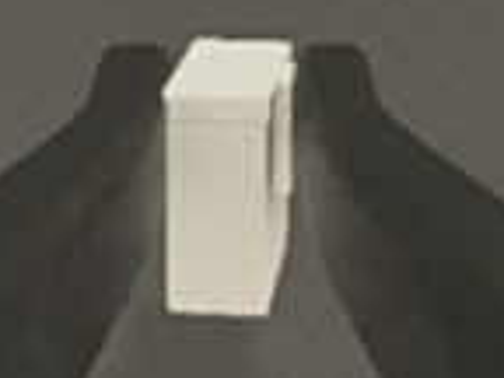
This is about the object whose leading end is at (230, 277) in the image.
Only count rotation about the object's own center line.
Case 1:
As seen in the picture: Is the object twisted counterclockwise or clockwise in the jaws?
Clockwise
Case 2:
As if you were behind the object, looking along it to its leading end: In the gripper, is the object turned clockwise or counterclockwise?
Clockwise
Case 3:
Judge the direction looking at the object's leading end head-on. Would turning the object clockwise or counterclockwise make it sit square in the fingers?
Clockwise
